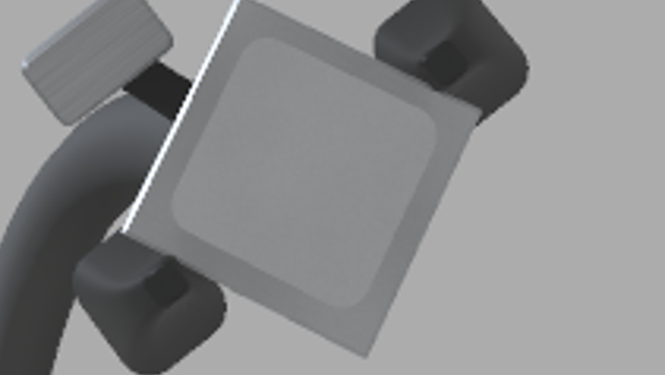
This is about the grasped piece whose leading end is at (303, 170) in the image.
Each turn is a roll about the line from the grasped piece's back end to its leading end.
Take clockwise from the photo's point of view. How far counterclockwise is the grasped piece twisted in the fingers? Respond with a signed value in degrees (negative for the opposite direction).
26

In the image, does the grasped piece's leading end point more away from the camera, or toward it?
toward

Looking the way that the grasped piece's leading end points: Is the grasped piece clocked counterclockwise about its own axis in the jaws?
no

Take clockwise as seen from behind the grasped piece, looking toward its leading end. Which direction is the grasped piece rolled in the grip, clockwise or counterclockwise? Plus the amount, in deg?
clockwise, 26°
